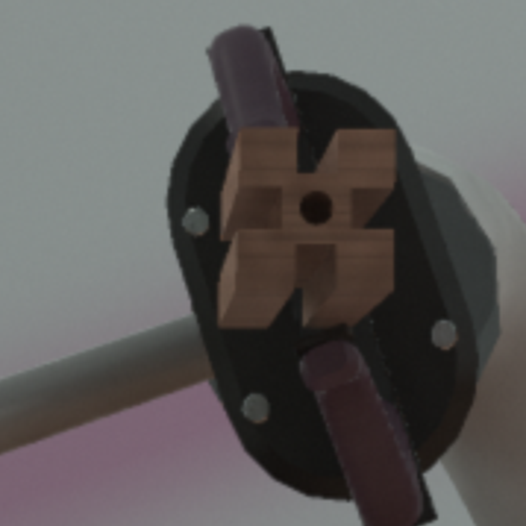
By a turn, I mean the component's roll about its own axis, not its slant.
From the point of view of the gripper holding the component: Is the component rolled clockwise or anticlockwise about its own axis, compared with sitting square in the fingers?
Anticlockwise
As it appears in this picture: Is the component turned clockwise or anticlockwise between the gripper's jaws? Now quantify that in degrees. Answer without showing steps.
Clockwise, 20°
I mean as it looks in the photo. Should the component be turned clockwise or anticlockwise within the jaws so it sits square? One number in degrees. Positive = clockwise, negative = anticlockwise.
-20
